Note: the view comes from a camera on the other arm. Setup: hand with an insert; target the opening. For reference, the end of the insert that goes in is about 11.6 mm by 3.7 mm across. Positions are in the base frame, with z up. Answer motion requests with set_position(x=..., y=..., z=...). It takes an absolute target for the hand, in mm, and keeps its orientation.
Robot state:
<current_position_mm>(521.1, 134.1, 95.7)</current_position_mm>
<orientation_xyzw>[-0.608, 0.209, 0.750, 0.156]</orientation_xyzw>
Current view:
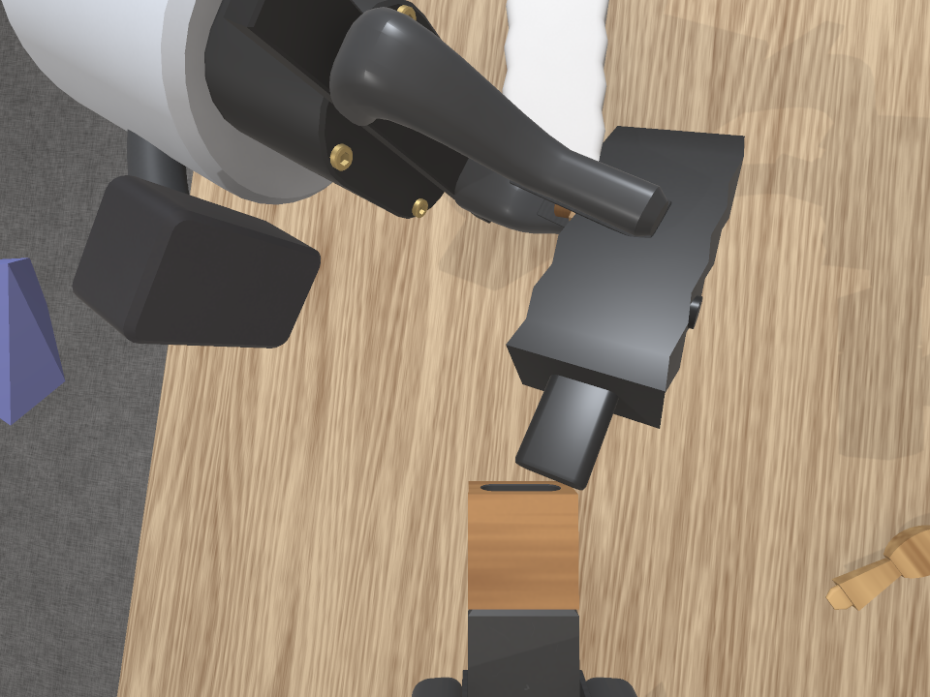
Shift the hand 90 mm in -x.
set_position(x=431.1, y=134.1, z=95.7)
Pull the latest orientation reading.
[-0.608, 0.209, 0.750, 0.156]
